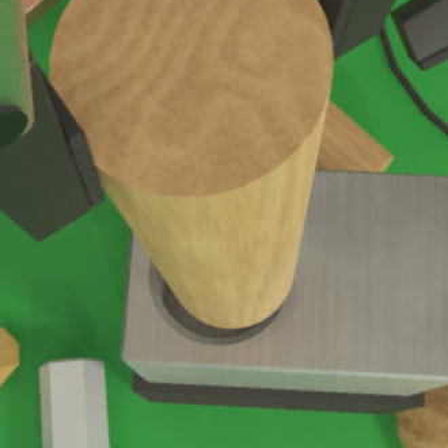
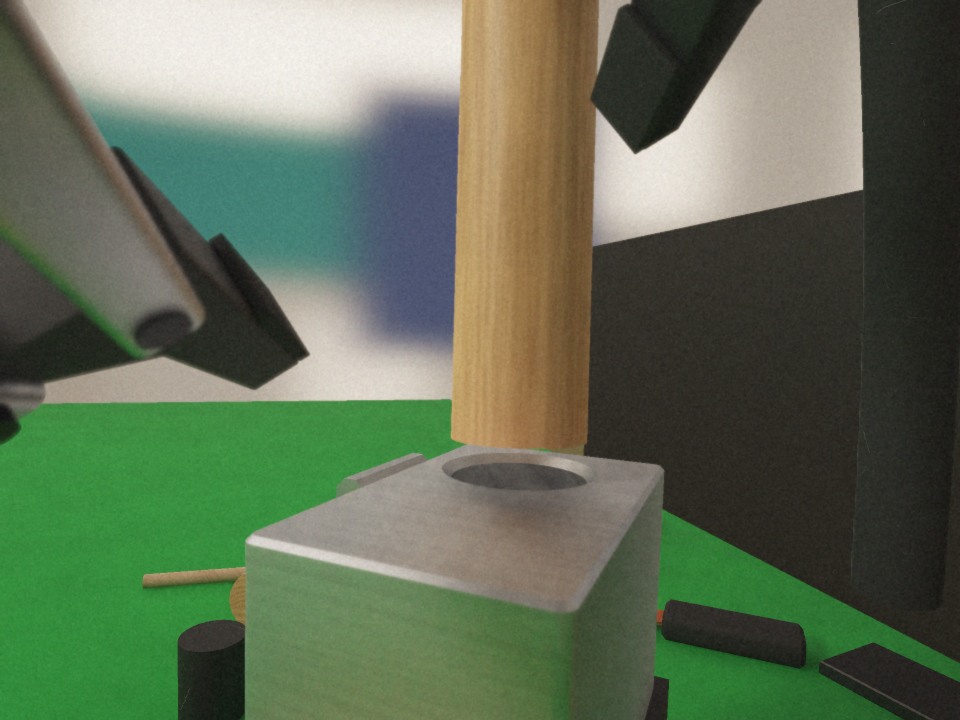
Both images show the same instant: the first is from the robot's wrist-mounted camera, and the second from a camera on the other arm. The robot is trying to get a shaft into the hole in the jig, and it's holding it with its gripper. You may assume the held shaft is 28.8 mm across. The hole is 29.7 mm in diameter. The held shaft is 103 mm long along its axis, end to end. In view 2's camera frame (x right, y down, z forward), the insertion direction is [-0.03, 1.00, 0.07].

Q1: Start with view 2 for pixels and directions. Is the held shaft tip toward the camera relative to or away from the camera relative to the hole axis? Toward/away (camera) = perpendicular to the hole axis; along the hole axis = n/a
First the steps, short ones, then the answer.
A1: View 2: tip at (518, 438), hole at (518, 469)
View 1: tip at (231, 266), hole at (218, 275)
Let g be the gap along the axis, d the offset away from view 2's camera, and s the offset to the right in view 2
s ≈ -0.3 mm
In view 2 it looks 6.5 mm out along the axis: 0.97 g + 0.24 d = 6.5
In view 1 it looks 3.0 mm across the axis (right is positive): -0.97 d - 0.26 s = 3.0
Solving: g = 7.4 mm, d = -3.0 mm
So: Toward
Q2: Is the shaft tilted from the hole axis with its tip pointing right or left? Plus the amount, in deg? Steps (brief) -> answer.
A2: Tip at (518, 438)
50 mm back along its center line: (524, 203)
If it were straight, that would be at (526, 200)
The difference has a component of 2.0 px left
At about 4.77 px/mm, that's 2.0 / 4.77 = 0.4 mm
Its back end leans asin(0.4 / 50) = 0° that way
So: 0°
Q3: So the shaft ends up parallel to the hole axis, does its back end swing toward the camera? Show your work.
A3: Tip at (518, 438)
50 mm back along its center line: (524, 203)
If it were straight, that would be at (526, 200)
The difference has a component of 2.4 px away from the camera
At about 0.88 px/mm, that's 2.4 / 0.88 = 2.7 mm
Its back end leans asin(2.7 / 50) = 3° that way, so its tip points toward the camera
So: Yes
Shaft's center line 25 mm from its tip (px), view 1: (226, 240)
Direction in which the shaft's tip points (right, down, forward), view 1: [0.06, 0.20, 0.98]
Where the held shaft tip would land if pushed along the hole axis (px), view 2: (517, 472)
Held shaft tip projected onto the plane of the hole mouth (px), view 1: (231, 273)
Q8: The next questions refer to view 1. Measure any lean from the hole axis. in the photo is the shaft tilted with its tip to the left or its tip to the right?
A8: right
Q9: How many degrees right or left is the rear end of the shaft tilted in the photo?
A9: 3° left.
